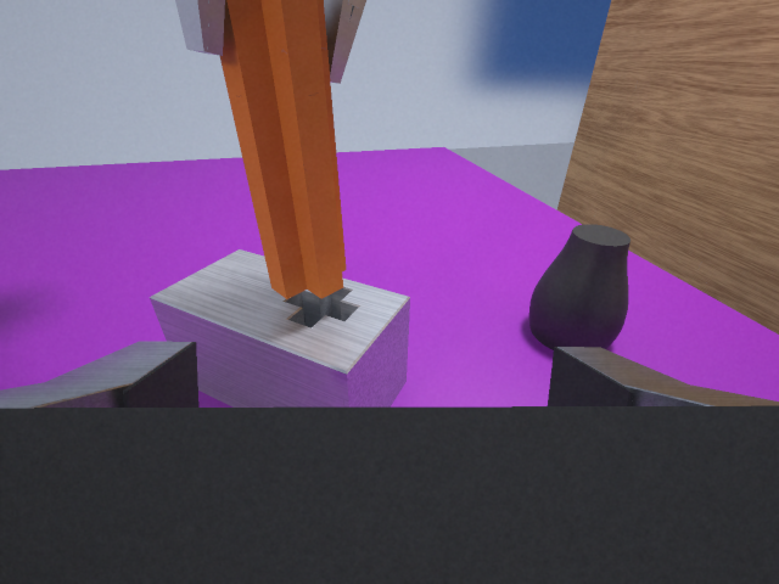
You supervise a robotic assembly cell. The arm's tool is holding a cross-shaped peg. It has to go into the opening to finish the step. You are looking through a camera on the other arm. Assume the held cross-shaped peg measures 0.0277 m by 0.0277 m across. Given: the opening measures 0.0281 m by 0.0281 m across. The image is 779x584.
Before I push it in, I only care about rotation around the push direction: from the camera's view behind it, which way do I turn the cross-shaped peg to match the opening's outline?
Counterclockwise
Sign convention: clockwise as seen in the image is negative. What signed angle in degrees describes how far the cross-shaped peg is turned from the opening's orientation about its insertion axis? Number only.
-18
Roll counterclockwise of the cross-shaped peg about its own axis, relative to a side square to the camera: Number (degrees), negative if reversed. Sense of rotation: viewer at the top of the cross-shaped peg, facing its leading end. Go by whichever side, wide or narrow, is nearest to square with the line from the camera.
31
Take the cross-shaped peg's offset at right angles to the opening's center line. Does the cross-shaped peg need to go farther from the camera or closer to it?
Closer to the camera, by 2.5 mm.
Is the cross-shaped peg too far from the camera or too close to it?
Too far from the camera, by 2.5 mm.
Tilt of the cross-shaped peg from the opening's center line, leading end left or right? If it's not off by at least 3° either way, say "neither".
neither
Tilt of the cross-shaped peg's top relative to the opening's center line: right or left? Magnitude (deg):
left, 1°
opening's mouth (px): (321, 303)
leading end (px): (310, 278)
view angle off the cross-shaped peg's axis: 58°
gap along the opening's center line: 10.3 mm
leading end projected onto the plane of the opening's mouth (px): (313, 300)
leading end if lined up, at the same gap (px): (319, 281)
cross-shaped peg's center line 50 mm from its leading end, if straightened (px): (294, 142)
